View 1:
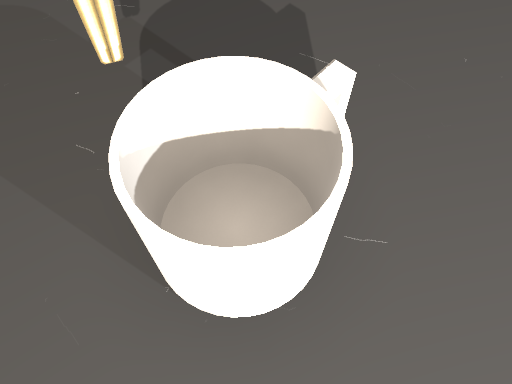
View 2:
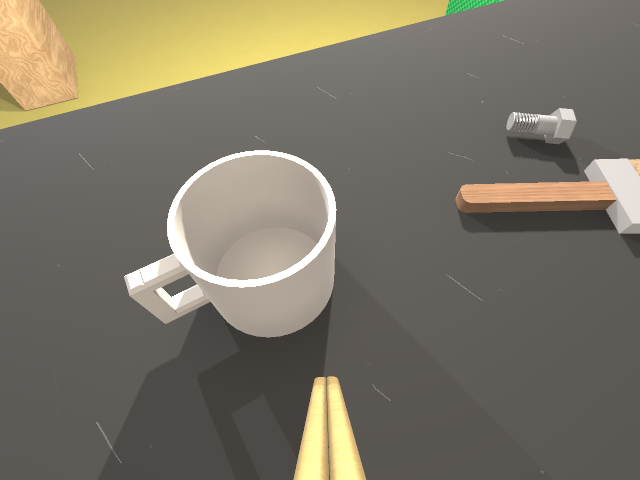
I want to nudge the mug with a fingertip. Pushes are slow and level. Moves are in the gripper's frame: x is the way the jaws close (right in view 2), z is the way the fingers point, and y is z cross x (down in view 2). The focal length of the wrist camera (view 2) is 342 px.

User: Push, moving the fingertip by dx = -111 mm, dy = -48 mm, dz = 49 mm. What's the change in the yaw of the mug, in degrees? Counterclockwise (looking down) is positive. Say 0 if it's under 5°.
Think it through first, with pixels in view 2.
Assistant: The push goes from (326, 380) to (118, 254).
In view 2, it goes mostly left.
The center of mass is at (257, 258). Projected to the push's height, it's at (250, 239).
The push's line passes below the center of mass.
Pushing left, below the center of mass, turns it clockwise.
Answer: -28

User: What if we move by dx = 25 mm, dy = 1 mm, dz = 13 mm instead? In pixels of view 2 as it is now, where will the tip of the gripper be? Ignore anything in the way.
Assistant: (377, 364)
